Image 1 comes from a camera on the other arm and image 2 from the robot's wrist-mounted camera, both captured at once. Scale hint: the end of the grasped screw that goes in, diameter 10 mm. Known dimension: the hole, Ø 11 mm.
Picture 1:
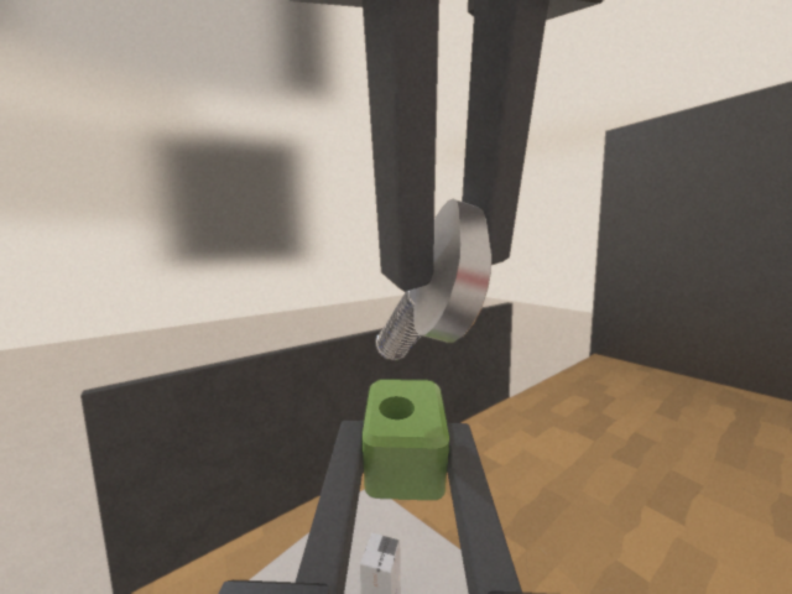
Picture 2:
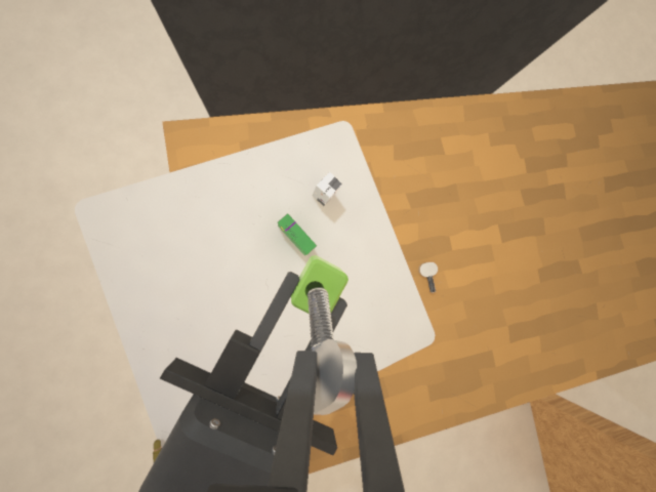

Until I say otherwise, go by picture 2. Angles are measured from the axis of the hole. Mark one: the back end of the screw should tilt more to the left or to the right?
left
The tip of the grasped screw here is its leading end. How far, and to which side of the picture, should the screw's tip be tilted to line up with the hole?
2° to the right
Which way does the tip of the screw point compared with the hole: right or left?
Left
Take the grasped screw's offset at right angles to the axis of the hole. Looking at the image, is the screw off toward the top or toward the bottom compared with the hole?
It's off toward the top of the image.
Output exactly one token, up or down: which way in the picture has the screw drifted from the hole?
up
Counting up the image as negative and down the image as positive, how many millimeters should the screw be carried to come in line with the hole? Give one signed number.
+4 mm
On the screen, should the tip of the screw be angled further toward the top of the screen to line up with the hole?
No
